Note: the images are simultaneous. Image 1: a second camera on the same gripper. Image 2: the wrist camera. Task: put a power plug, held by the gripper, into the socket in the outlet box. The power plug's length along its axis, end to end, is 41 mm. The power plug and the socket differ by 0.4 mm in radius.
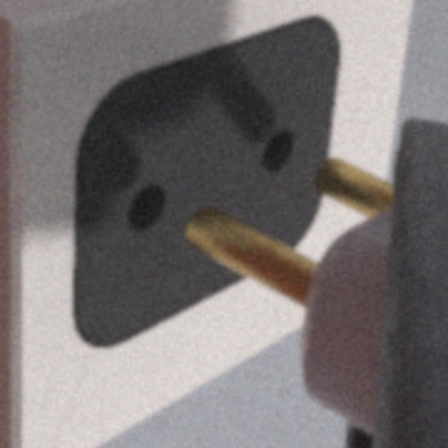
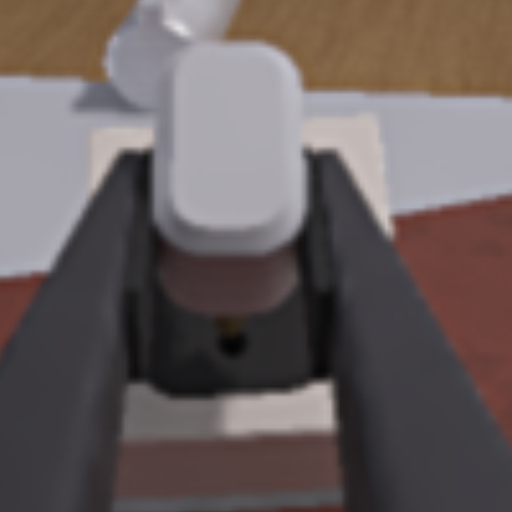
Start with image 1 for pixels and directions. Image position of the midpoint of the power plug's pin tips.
[265, 197]

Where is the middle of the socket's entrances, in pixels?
[216, 177]

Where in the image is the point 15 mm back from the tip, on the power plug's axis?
[383, 259]

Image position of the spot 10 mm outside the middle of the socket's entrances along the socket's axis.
[291, 216]

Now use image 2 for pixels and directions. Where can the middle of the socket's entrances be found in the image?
[229, 288]

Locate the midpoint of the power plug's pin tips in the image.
[228, 267]

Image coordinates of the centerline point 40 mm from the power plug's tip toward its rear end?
[228, 136]

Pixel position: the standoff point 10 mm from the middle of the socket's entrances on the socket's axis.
[228, 261]

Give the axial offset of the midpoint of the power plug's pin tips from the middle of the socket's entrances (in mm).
5.8 mm

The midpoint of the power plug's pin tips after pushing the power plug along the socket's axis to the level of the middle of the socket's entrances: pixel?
[228, 283]

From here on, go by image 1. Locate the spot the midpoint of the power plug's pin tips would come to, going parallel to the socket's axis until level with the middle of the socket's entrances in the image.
[222, 175]

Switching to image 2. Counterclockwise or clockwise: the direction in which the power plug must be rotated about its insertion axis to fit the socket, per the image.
counterclockwise

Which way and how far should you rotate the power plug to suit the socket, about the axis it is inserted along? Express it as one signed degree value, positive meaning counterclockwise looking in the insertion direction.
+3°
